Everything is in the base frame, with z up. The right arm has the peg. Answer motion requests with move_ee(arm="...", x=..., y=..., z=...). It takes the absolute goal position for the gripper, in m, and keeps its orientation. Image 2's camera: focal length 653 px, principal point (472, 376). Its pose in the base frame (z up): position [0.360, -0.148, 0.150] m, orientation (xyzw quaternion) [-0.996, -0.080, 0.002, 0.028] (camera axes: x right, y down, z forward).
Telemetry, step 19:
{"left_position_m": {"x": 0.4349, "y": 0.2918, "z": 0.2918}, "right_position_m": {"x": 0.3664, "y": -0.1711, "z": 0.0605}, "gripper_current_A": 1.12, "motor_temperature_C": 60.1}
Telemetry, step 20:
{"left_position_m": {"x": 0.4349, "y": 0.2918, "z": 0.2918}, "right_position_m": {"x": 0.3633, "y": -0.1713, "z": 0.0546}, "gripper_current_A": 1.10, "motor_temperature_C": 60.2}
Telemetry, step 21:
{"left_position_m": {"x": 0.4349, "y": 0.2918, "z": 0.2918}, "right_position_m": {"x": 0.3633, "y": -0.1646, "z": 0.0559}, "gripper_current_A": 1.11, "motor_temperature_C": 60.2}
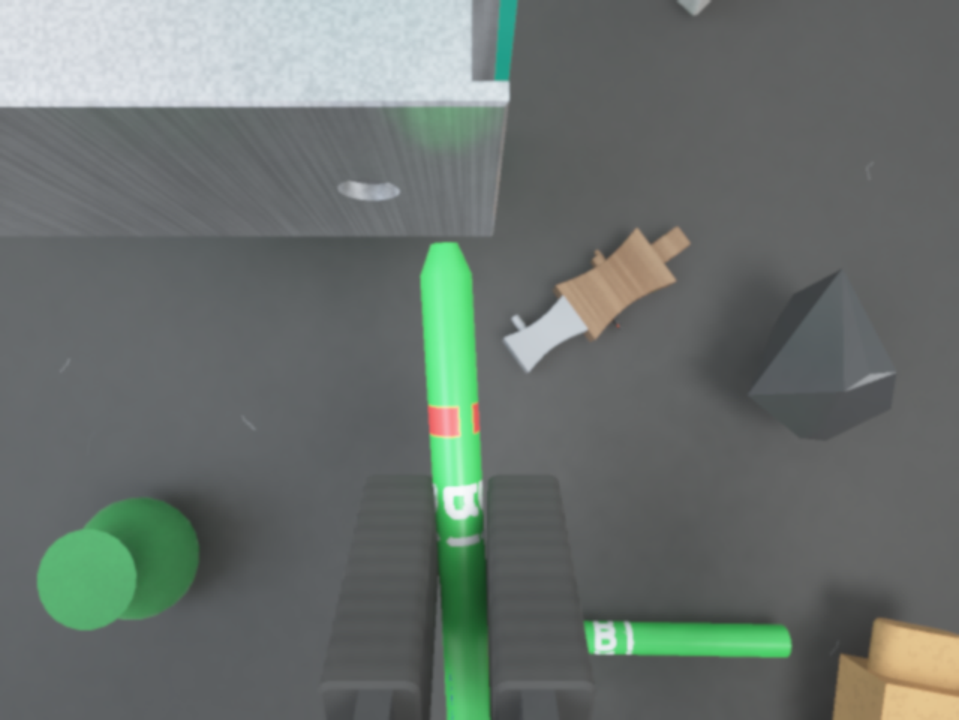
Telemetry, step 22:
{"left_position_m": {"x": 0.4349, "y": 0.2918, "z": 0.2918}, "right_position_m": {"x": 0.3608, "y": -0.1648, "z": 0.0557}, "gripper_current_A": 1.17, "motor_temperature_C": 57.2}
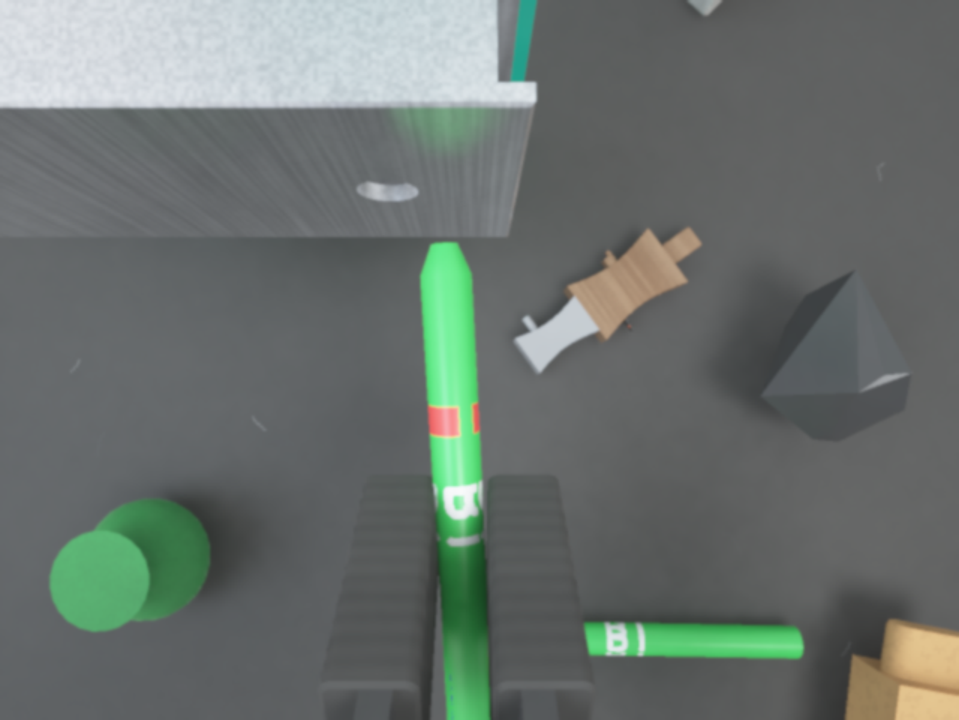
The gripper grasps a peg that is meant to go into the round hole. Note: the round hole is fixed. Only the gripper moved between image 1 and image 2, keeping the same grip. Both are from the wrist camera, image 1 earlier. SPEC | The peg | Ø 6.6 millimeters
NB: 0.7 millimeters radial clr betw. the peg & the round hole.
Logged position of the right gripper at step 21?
{"x": 0.3633, "y": -0.1646, "z": 0.0559}

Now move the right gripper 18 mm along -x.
move_ee(arm="right", x=0.3428, y=-0.1648, z=0.0557)

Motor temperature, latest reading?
57.2 C
